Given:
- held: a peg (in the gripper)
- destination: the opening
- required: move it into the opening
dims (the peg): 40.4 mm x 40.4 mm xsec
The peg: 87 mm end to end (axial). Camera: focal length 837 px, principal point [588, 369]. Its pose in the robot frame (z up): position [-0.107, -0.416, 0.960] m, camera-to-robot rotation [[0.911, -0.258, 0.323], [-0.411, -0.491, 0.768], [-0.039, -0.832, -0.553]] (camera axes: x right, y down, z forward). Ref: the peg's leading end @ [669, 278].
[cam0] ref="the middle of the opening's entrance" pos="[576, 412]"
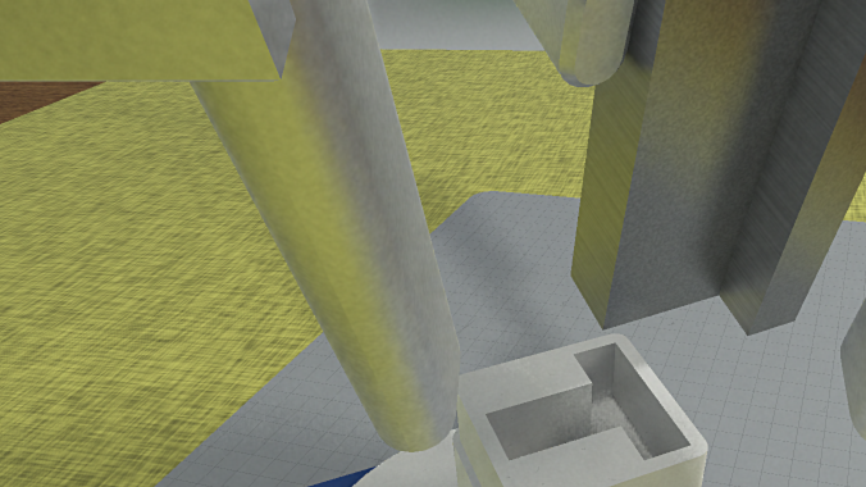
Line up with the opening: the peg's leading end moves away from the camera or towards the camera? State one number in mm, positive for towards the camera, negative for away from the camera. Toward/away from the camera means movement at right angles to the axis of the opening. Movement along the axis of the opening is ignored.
+7
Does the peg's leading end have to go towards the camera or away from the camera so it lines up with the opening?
towards
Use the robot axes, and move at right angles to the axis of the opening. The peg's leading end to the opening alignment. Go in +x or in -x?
-x
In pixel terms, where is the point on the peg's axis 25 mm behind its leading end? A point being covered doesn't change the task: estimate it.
[692, 192]
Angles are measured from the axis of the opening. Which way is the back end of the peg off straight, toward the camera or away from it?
Toward the camera, by 12°.
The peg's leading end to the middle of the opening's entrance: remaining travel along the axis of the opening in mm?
36 mm
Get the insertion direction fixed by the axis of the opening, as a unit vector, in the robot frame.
[0.00, 0.15, -0.99]
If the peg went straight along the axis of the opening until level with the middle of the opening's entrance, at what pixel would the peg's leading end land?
[656, 396]
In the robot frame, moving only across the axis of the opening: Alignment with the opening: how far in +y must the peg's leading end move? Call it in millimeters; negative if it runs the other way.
+3
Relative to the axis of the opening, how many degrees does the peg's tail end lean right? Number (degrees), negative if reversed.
+6
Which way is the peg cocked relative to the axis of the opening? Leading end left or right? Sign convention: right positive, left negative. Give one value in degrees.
-6
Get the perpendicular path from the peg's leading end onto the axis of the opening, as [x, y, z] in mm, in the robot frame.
[-20.6, 2.6, 0.4]
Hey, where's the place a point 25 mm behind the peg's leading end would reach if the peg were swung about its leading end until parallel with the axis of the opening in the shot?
[679, 175]
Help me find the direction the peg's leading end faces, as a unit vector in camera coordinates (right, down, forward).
[-0.11, 0.59, 0.80]
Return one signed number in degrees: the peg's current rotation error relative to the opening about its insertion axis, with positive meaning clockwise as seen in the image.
-2
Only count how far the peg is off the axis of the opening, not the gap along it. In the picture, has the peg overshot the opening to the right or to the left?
It has overshot to the right.
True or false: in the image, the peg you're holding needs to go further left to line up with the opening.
True
